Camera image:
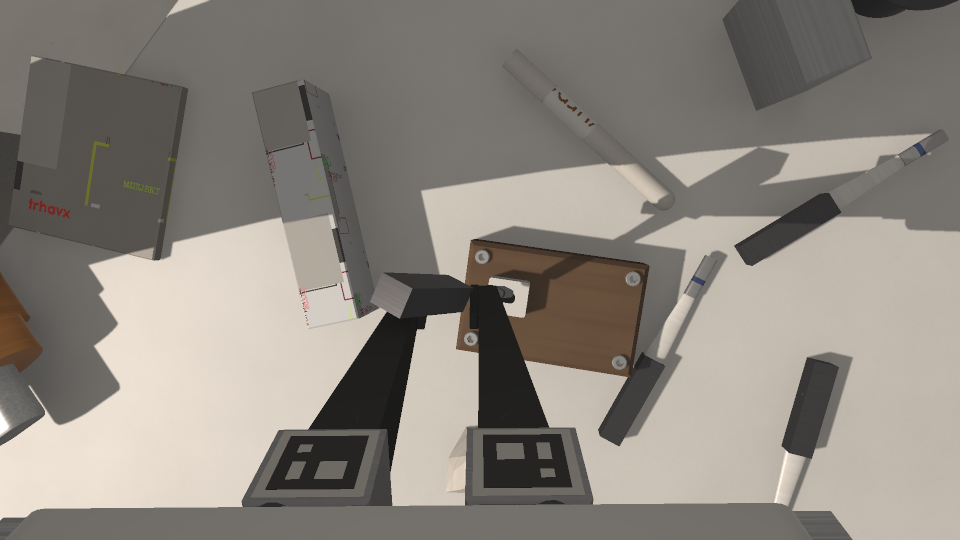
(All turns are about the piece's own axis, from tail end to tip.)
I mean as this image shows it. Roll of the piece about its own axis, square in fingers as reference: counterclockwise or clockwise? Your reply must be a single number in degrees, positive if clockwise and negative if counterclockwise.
26
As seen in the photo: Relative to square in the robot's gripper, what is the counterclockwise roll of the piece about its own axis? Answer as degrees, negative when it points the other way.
-26
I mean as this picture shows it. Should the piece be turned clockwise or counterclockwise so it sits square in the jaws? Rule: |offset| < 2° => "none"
counterclockwise
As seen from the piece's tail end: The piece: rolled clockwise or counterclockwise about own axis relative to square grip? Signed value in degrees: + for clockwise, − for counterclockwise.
26
